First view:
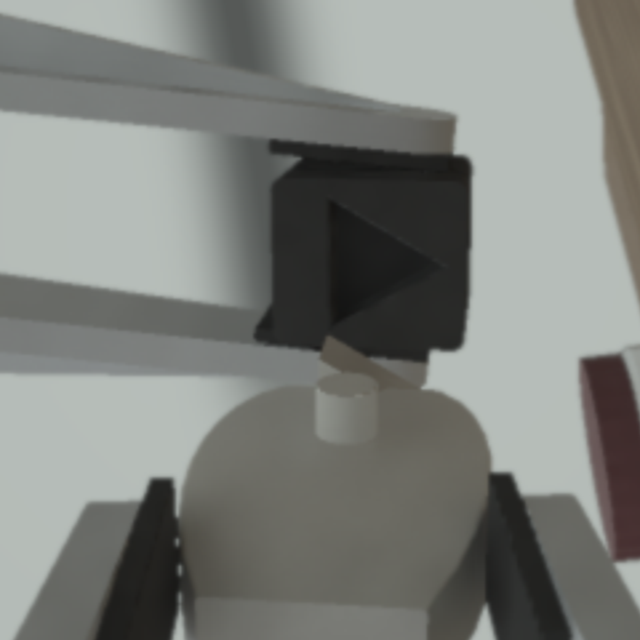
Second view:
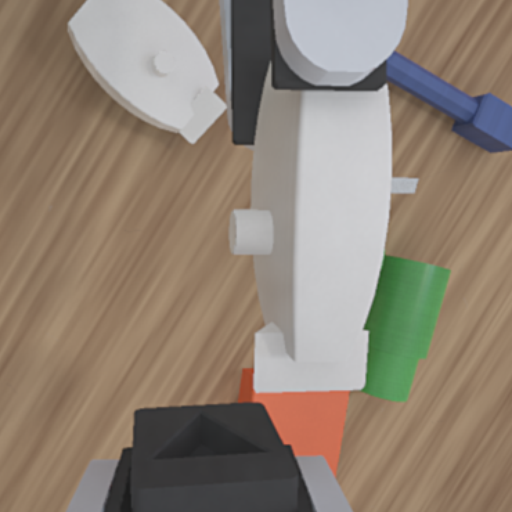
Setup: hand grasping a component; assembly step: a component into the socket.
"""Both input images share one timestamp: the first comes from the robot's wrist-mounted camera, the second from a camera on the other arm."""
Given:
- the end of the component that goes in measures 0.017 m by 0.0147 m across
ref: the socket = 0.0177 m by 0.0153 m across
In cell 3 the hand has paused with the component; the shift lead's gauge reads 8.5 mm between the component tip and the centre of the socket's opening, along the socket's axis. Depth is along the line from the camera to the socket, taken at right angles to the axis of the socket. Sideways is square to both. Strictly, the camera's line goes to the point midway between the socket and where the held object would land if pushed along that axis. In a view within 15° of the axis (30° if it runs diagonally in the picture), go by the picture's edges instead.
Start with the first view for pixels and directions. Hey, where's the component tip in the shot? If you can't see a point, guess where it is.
(366, 396)

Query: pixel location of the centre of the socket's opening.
(367, 265)

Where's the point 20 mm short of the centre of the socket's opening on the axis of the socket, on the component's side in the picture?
(346, 309)

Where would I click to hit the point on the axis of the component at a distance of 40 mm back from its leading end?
(327, 568)

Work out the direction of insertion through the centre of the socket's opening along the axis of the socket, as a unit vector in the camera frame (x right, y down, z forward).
[0.14, -0.21, 0.97]

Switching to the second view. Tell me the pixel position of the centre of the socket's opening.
(206, 438)

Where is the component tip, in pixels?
(300, 380)

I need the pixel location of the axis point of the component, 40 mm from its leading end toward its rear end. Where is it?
(312, 115)

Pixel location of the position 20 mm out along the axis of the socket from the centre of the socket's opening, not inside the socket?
(205, 315)

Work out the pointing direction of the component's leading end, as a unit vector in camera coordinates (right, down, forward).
[-0.01, 0.98, 0.20]

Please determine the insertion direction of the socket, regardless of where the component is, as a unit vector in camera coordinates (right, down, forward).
[0.01, 0.97, 0.24]

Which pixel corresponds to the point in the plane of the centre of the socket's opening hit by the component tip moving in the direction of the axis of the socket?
(299, 430)

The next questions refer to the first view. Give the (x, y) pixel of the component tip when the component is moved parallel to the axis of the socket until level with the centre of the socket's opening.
(374, 373)

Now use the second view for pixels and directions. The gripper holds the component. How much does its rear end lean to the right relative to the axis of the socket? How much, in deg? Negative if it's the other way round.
+1

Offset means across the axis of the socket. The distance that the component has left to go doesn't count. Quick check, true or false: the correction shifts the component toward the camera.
True

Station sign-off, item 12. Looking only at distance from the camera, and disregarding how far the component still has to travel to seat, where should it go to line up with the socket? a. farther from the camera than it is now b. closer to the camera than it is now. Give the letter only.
b

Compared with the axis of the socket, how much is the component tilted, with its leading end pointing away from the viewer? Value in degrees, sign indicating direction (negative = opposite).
-2
